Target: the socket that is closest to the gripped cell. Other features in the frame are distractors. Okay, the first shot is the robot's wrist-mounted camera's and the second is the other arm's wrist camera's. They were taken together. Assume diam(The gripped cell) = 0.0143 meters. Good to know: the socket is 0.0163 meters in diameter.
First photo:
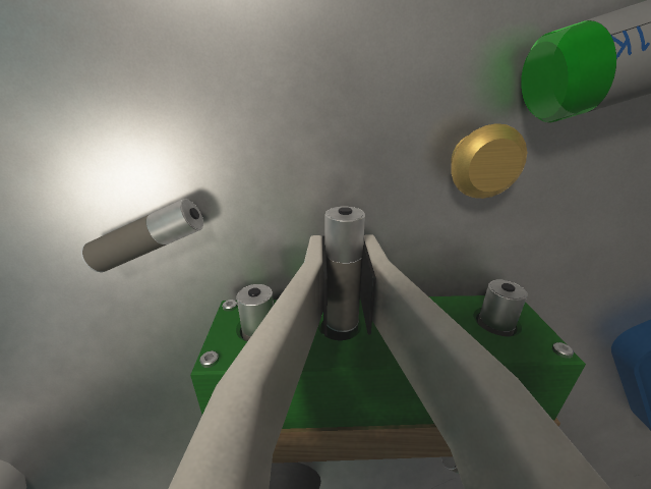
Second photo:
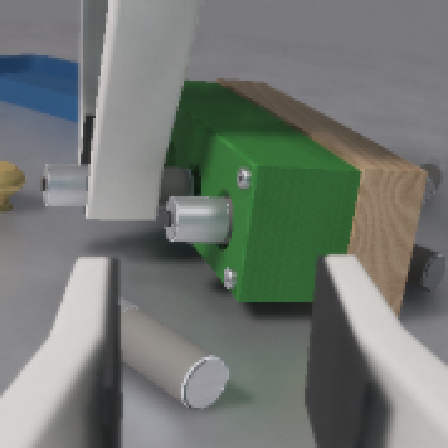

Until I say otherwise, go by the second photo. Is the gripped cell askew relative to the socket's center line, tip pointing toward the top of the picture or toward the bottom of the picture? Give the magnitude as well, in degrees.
0.0°
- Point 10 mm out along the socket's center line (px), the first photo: [339, 306]
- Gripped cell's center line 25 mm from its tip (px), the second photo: [118, 186]
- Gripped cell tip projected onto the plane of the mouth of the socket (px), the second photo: [192, 188]
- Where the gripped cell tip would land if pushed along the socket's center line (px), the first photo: [341, 323]
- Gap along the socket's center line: 1 mm
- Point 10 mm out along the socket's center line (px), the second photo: [165, 187]
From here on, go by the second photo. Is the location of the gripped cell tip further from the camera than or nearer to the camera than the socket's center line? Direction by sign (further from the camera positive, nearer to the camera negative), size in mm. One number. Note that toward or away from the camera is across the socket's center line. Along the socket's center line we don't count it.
1
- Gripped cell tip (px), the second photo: [188, 188]
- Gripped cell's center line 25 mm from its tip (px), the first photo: [343, 272]
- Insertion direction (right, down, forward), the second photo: [0.96, 0.00, 0.27]
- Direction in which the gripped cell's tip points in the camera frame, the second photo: [0.96, 0.00, 0.27]
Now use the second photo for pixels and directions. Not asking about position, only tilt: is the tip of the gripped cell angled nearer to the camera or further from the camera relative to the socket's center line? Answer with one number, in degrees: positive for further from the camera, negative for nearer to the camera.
0.0
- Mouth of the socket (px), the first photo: [339, 324]
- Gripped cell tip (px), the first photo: [341, 320]
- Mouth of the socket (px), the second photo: [192, 188]
